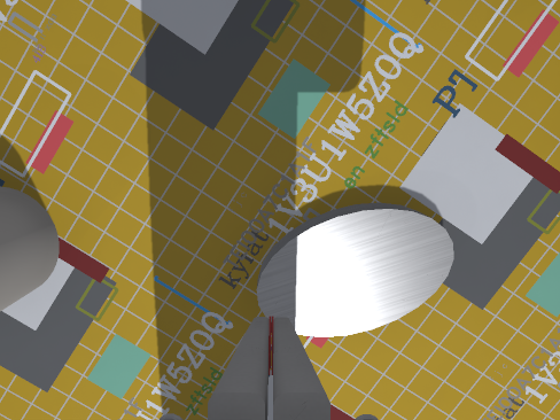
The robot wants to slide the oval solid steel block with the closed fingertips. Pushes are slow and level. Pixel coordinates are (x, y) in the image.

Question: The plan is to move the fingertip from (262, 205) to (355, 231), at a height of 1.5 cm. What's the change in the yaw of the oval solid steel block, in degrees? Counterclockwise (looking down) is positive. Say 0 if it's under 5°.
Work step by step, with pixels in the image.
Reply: In the image, it goes mostly right.
The center of mass is at (351, 268).
The push's line passes above the center of mass.
Pushing right, above the center of mass, turns it clockwise.
Answer: -22
